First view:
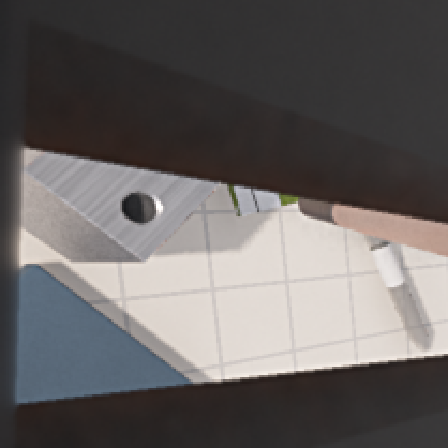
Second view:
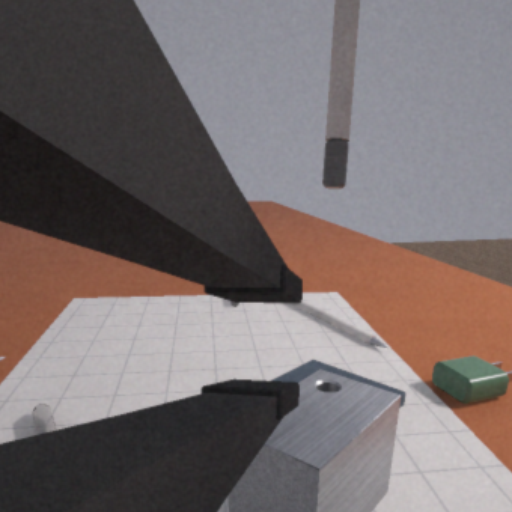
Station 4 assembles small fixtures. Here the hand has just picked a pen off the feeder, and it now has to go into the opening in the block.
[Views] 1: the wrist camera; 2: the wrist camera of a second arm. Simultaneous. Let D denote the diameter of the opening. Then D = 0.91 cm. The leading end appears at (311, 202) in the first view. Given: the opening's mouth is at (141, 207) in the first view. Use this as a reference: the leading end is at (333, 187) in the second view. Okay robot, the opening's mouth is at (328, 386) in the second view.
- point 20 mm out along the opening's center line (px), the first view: (179, 205)
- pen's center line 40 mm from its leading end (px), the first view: (418, 230)
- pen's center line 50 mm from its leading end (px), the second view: (346, 19)
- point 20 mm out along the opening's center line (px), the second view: (331, 338)
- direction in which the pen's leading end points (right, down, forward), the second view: [-0.05, 0.98, 0.19]
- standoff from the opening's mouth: 73.4 mm
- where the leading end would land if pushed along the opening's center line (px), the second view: (321, 385)
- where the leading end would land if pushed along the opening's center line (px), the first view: (151, 210)
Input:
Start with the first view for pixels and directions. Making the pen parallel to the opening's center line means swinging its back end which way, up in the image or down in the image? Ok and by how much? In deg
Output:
up, 11°
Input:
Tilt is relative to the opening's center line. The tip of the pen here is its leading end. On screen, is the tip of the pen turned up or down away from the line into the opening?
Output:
up
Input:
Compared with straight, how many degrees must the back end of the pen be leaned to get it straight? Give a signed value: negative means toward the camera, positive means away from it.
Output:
+4°
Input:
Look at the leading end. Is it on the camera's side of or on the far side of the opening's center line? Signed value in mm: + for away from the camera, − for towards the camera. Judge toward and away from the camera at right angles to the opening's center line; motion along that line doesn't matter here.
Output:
2.6
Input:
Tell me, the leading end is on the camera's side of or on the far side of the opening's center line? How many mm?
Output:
far side, 2.6 mm
